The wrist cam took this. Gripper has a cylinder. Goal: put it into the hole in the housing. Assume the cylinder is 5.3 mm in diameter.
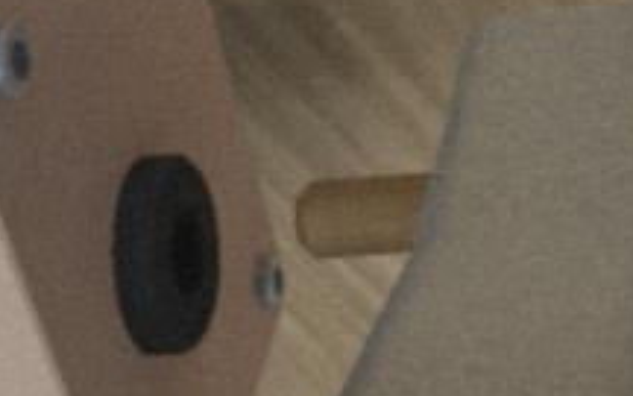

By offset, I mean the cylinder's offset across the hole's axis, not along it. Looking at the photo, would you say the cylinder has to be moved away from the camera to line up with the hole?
No
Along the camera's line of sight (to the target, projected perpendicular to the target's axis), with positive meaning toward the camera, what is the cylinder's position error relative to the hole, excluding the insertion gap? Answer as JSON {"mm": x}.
{"mm": -1.0}
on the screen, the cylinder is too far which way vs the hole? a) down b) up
b
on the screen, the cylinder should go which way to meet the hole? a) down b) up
a
